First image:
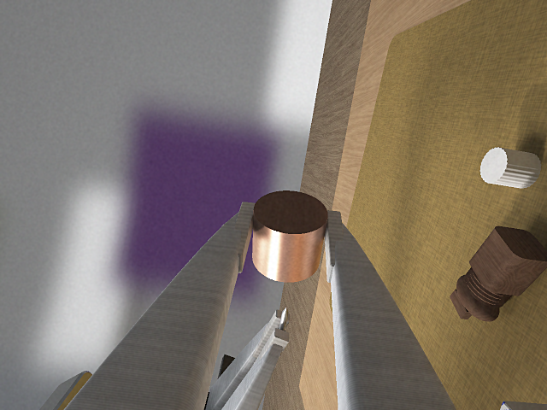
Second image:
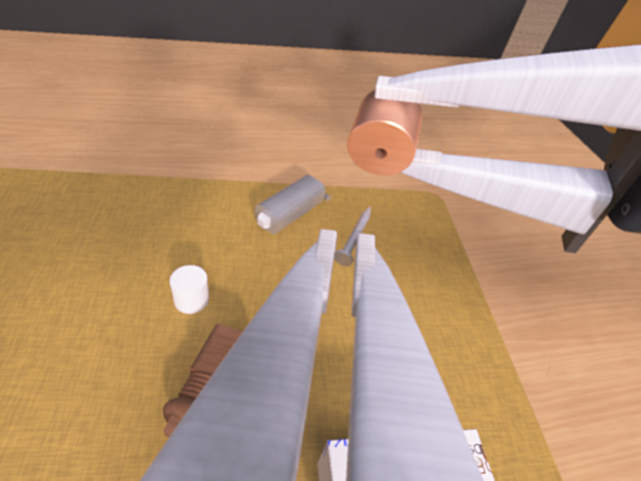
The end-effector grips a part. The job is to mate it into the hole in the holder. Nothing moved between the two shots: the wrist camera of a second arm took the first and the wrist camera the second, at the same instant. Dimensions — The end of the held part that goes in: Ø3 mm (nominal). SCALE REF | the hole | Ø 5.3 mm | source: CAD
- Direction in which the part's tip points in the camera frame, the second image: [0.41, -0.69, 0.60]
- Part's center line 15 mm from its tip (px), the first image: [282, 324]
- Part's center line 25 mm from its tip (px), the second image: [344, 256]
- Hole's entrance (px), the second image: [380, 153]
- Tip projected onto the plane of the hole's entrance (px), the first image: [291, 261]
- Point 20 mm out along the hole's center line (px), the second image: [371, 187]
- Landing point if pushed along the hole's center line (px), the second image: [383, 156]
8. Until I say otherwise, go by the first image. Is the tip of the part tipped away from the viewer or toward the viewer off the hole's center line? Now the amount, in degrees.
Toward, 8.7°
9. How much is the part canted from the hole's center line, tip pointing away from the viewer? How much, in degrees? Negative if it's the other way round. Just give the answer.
-8.7
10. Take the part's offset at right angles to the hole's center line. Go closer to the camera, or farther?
Farther.
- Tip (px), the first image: [286, 307]
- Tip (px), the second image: [370, 206]
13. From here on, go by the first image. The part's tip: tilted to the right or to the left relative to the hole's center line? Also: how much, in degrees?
Right, 3.3°
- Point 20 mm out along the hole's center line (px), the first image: [285, 292]
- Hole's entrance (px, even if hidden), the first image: [289, 258]
